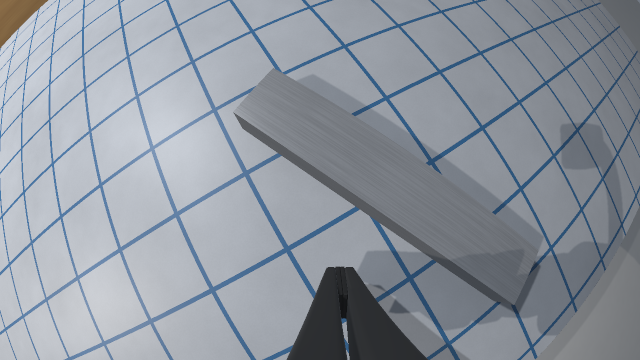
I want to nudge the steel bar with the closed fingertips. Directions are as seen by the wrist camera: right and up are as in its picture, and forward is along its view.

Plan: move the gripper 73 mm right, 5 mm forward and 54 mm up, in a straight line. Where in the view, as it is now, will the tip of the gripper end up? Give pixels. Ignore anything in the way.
(474, 167)

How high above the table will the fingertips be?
27 mm

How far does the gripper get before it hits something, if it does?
About 34 mm
